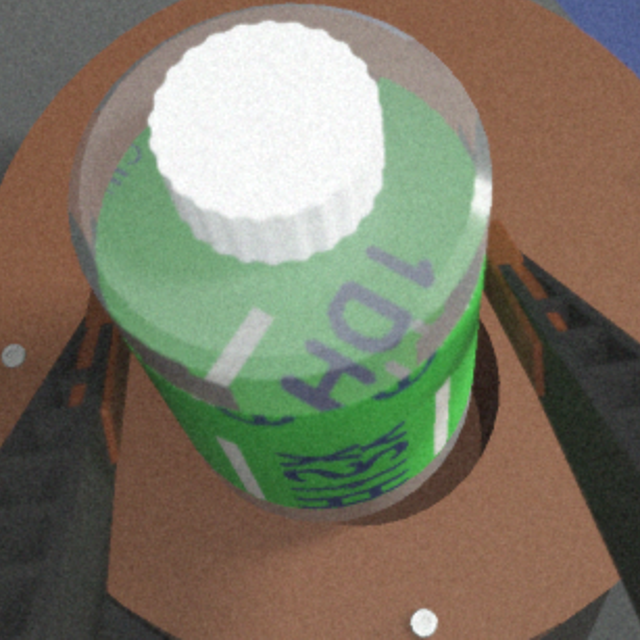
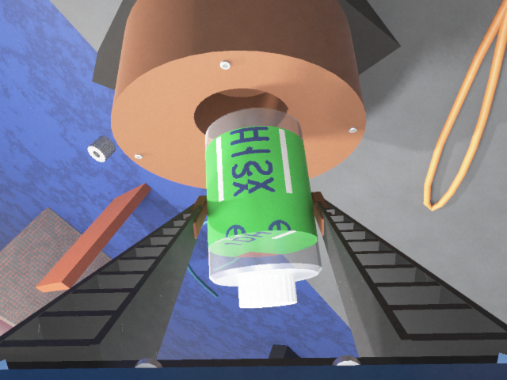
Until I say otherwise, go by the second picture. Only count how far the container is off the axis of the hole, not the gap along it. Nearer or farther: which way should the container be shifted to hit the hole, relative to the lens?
Farther

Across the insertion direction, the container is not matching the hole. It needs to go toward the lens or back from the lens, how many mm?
Back from the lens, 2.0 mm.

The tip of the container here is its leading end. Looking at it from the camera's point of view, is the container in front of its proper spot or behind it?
front

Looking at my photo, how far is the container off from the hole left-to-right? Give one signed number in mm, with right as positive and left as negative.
+6.1 mm

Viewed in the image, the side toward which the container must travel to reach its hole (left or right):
Left

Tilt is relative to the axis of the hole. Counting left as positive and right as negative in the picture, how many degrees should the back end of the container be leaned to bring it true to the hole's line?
3°
